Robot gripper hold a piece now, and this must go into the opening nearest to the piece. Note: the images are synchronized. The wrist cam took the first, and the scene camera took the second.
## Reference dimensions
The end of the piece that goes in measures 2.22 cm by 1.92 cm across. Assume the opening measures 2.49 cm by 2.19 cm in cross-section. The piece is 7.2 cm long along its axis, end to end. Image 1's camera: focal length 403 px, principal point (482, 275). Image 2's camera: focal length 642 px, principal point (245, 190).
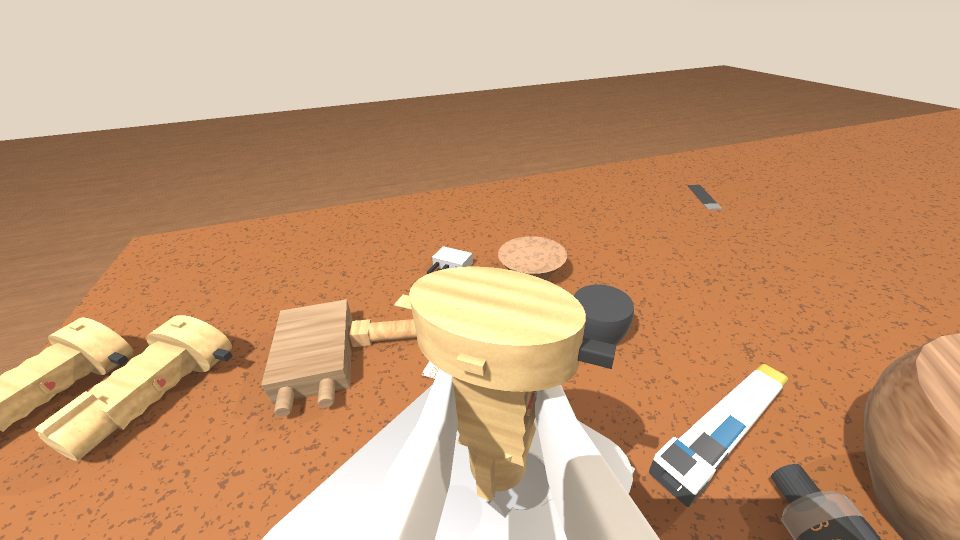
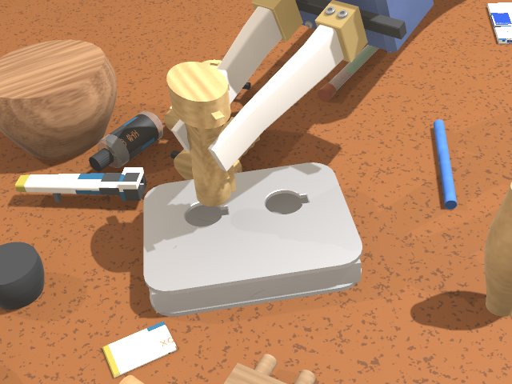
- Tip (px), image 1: (498, 464)
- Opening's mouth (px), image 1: (519, 477)
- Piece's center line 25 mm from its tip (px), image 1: (496, 420)
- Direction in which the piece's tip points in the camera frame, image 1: [0.04, 0.81, 0.58]
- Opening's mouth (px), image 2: (203, 213)
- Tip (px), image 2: (213, 195)
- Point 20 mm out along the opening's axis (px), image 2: (199, 186)
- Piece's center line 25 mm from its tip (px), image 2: (208, 159)
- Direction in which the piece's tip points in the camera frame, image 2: [0.09, 0.78, 0.62]
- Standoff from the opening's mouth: 14.9 mm
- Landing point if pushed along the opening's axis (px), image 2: (217, 216)
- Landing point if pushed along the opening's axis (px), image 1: (498, 486)
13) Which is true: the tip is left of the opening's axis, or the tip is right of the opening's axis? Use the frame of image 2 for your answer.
Right
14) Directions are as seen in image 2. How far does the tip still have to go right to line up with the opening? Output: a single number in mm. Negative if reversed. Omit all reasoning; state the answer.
-7.2
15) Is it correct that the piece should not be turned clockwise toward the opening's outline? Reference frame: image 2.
No
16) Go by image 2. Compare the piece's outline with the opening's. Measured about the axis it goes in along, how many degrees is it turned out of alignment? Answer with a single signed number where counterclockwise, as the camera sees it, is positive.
+18 degrees
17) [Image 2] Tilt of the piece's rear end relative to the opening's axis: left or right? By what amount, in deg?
0 degrees
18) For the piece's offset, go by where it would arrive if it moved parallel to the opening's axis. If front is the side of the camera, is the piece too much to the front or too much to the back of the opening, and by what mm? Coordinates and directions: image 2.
Too much to the front, 4.2 mm.
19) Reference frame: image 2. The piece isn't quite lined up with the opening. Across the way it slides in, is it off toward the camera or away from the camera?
toward
